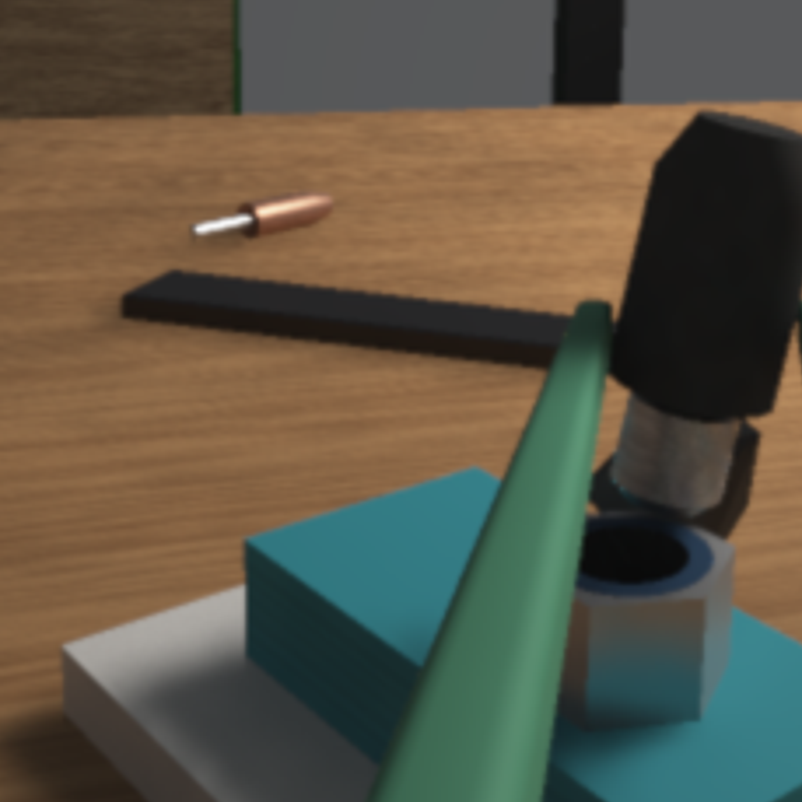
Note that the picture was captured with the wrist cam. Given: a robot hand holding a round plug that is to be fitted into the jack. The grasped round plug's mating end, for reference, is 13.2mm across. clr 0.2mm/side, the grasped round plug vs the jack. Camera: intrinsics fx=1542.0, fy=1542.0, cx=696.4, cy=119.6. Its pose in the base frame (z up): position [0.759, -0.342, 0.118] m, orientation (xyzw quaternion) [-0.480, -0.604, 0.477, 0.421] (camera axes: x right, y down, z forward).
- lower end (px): (662, 499)
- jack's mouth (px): (627, 554)
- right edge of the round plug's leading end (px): (700, 508)
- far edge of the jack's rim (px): (629, 526)
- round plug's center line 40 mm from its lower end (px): (743, 168)
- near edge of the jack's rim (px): (625, 584)
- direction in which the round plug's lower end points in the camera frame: [-0.23, 0.97, 0.12]
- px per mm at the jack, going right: 9.2
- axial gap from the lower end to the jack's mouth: 1.0 mm
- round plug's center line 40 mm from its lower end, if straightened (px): (678, 163)
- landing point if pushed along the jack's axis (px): (661, 508)
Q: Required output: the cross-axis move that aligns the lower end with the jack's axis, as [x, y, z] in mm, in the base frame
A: [12.3, -1.1, 0.0]
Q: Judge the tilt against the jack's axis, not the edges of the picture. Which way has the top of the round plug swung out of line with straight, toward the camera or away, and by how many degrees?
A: Away from the camera, 4°
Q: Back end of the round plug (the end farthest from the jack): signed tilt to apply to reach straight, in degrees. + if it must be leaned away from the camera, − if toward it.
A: -4°
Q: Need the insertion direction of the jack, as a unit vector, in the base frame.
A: [0.00, 0.00, -1.00]
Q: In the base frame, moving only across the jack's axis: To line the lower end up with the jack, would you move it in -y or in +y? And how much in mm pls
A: -y, 1.1 mm
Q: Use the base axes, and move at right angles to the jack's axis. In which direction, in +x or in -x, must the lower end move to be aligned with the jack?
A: +x
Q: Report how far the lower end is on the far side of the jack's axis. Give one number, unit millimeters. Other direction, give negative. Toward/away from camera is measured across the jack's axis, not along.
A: 11.8
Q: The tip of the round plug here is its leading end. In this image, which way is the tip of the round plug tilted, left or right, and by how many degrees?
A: Left, 11 degrees
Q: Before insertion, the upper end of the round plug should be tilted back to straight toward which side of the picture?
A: Left
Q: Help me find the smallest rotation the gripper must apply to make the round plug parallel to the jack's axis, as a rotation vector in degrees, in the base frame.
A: [10, 6, 0]
